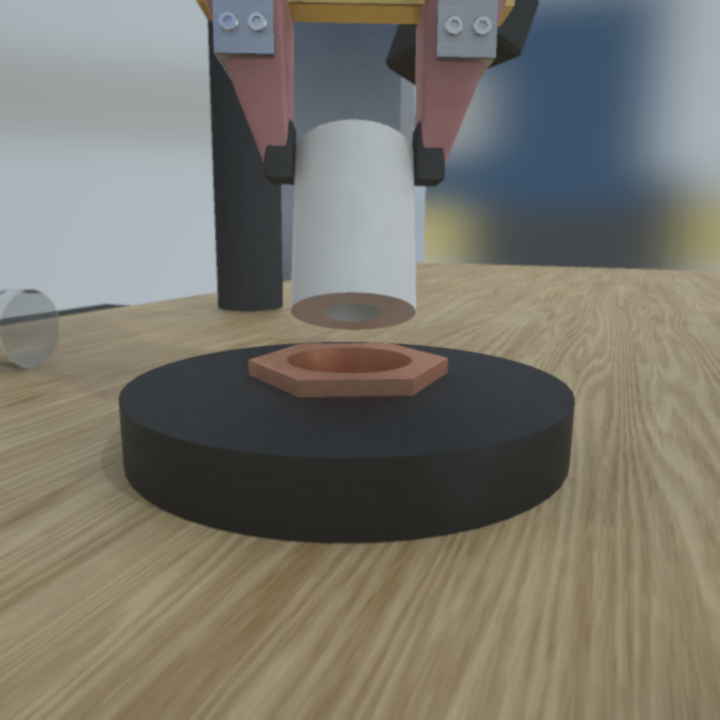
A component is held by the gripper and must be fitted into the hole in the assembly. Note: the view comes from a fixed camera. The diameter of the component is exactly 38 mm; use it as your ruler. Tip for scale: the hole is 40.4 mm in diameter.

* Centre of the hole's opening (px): (349, 359)
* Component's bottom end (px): (353, 312)
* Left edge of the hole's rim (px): (287, 358)
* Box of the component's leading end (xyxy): [291, 292, 415, 329]
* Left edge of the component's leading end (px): (291, 312)
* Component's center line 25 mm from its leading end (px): (353, 236)
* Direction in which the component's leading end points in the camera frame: [0.00, 0.97, -0.23]
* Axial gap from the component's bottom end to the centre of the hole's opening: 16.2 mm
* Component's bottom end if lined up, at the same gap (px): (349, 309)
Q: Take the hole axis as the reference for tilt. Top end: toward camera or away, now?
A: away
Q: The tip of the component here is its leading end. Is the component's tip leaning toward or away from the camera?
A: It's leaning toward the camera.
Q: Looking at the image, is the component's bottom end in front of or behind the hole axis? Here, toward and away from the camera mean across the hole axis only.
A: In front
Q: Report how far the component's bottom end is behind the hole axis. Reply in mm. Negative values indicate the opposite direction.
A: -9.0
